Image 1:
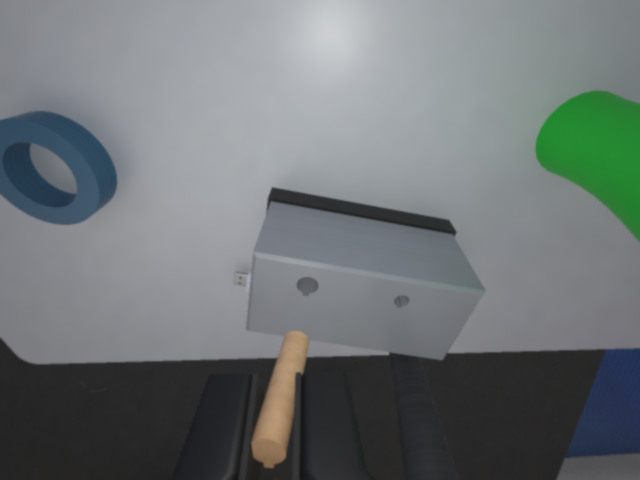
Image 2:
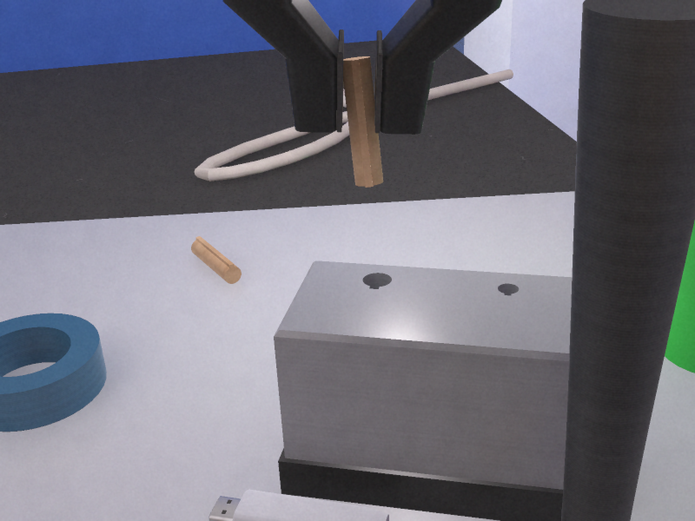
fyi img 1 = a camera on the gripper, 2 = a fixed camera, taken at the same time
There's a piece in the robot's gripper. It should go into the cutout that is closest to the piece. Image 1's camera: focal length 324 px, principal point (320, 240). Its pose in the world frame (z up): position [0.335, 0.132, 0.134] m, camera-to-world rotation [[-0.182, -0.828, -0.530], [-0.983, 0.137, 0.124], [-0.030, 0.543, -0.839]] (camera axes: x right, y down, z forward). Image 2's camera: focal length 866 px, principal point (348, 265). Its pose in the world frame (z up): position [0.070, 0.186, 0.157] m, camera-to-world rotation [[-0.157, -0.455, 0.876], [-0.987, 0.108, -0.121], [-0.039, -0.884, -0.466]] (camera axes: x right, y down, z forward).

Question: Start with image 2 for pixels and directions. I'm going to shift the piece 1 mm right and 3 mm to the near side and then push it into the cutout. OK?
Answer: No. Tilt the piece's rear end 5 degrees right and 10 degrees to the near side, pivoting on its tip. Twist it 11 degrees clockwise, as seen from its rear end. Then make that move, and guide it straight in.
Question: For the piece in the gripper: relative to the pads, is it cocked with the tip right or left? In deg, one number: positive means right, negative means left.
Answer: 8
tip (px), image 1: (296, 341)
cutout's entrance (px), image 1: (307, 285)
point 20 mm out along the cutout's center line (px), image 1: (303, 331)
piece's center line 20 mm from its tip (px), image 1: (279, 404)
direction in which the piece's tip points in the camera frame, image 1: [0.11, -0.39, 0.91]
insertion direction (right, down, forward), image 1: [0.03, -0.54, 0.84]
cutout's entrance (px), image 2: (377, 279)
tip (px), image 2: (369, 182)
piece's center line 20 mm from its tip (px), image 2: (360, 102)
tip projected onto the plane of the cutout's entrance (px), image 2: (372, 274)
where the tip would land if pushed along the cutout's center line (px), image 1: (303, 279)
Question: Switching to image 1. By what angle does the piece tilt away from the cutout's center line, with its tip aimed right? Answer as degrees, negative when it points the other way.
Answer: 6
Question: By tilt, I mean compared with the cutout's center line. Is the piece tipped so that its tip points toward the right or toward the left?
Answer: Its tip points toward the right.
